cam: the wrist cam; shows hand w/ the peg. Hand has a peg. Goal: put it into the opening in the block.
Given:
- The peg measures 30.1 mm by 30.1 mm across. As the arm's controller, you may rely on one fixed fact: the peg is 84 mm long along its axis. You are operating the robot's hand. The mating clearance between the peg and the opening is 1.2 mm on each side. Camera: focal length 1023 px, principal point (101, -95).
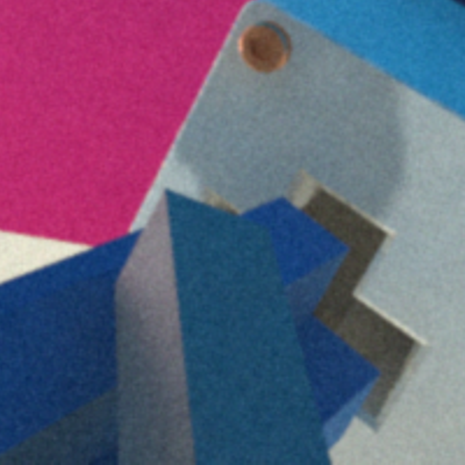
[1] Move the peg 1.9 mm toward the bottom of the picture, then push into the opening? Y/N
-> No. Swing the peg's rear end 7° right and 4° toward the bottom of the picture, pivoting on its tip. Then make that move, and push it straight in.
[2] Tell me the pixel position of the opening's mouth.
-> (287, 304)
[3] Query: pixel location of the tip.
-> (260, 318)
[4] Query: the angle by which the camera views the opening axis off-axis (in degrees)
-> 29
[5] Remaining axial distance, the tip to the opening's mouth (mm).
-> 9.7 mm
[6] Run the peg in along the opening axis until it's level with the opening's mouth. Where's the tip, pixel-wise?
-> (285, 290)
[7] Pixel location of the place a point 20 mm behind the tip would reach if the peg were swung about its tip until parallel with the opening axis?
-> (198, 389)
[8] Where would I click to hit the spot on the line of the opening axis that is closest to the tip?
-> (263, 333)
